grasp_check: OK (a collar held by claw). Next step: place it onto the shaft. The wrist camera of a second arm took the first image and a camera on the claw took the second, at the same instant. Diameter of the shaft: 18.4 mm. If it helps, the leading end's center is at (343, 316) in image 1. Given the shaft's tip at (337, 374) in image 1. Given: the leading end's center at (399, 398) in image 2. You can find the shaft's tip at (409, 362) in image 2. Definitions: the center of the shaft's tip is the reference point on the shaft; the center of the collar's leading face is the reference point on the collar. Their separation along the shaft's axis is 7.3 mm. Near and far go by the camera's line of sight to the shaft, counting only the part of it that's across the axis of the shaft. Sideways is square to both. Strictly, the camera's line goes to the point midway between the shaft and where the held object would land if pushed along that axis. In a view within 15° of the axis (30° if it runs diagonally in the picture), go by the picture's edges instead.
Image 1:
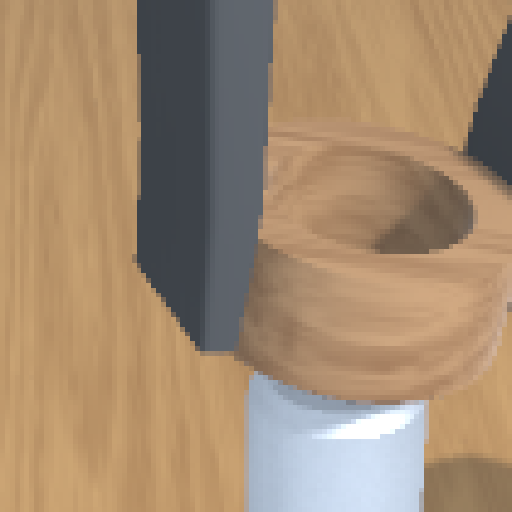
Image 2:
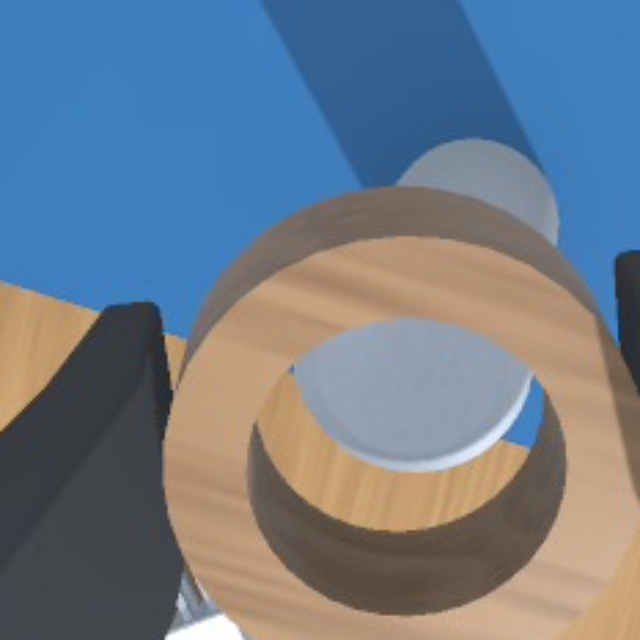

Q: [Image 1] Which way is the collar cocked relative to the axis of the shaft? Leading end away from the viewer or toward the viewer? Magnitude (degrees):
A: 1° away
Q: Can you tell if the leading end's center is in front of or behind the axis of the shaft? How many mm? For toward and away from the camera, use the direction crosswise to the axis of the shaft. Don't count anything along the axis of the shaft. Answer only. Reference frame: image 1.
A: 1 mm in front
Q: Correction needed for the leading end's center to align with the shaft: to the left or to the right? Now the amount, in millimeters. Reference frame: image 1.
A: 0 mm
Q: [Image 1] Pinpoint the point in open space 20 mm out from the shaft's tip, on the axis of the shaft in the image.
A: (342, 198)
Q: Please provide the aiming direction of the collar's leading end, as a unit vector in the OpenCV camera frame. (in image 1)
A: [-0.12, 0.79, 0.61]
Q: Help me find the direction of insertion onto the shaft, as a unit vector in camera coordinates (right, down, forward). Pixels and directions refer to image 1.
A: [0.04, 0.82, 0.57]
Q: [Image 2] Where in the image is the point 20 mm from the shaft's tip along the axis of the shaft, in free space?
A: (374, 436)
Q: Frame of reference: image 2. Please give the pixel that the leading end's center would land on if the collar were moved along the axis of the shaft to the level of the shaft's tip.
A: (410, 373)
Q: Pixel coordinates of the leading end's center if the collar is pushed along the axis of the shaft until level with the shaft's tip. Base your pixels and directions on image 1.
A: (341, 378)
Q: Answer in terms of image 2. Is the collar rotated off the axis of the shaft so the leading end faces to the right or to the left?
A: Left
